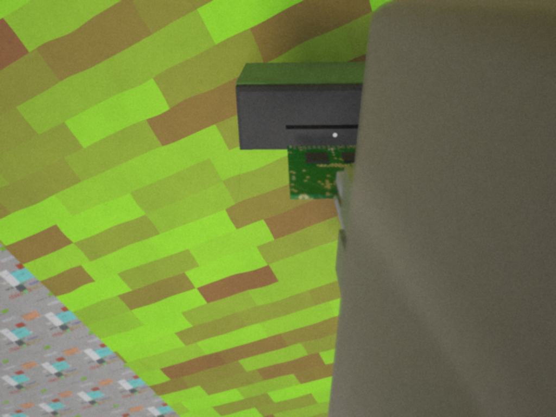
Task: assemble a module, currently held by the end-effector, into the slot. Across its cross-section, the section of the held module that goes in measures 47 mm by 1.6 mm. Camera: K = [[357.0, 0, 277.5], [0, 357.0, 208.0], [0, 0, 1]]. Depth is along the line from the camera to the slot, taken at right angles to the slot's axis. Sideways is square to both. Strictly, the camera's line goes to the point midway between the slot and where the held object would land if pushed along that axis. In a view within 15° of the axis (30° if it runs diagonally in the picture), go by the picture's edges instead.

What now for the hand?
It's lined up and straight, so push it straight in.
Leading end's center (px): (343, 146)
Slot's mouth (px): (335, 126)
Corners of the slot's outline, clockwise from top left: (286, 125), (385, 124), (384, 128), (286, 129)
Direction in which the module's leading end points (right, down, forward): [0.00, -0.51, 0.86]
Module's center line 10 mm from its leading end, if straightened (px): (347, 156)
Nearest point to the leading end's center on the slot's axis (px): (343, 146)
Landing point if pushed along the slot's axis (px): (335, 126)
